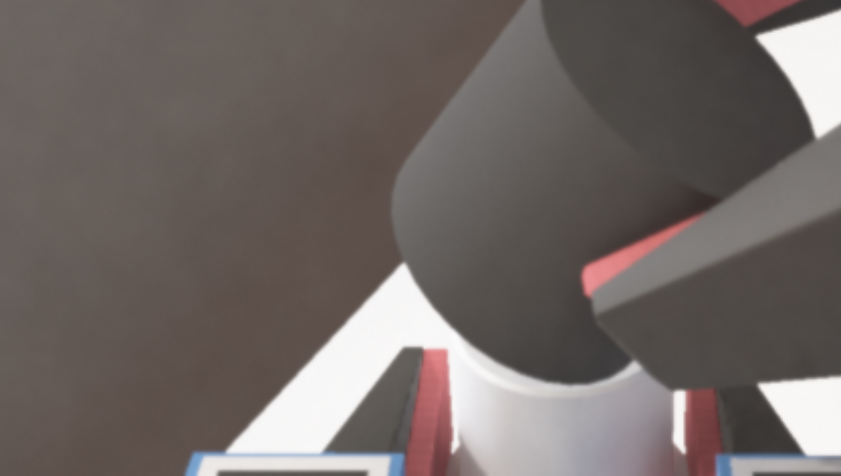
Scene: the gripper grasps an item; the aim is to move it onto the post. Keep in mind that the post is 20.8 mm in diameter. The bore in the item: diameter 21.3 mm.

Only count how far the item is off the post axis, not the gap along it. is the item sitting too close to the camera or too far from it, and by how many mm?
too close to the camera, 3.4 mm
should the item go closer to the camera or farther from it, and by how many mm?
farther from the camera, 3.4 mm
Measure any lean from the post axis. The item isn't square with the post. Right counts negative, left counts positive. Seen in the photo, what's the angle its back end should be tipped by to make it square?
32°
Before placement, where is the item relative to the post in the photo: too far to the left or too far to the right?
It's too far to the left.
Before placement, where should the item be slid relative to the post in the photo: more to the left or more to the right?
It should be slid more to the right.
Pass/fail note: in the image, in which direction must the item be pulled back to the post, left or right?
Right
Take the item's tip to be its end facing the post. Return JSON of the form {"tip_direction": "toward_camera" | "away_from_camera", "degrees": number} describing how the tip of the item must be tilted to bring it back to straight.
{"tip_direction": "toward_camera", "degrees": 13}
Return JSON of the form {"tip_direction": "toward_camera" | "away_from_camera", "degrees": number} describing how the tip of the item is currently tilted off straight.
{"tip_direction": "away_from_camera", "degrees": 13}
